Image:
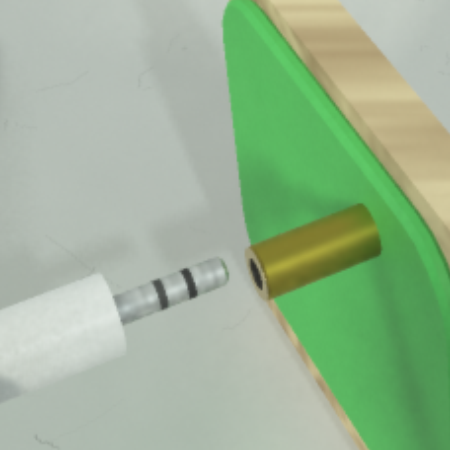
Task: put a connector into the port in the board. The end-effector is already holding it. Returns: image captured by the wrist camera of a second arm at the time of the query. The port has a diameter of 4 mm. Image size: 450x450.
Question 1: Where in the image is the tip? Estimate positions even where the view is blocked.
[225, 269]

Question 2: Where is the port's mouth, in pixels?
[256, 274]

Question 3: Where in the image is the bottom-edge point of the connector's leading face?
[228, 279]

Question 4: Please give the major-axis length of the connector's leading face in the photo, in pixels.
21 px

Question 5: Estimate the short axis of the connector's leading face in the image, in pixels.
4 px

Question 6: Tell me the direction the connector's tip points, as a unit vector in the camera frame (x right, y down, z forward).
[0.89, -0.26, 0.38]

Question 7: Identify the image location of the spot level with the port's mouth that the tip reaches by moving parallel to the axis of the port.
[256, 256]

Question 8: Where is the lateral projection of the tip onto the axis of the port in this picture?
[225, 286]

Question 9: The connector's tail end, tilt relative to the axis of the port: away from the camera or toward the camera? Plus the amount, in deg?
Away, 1 degree
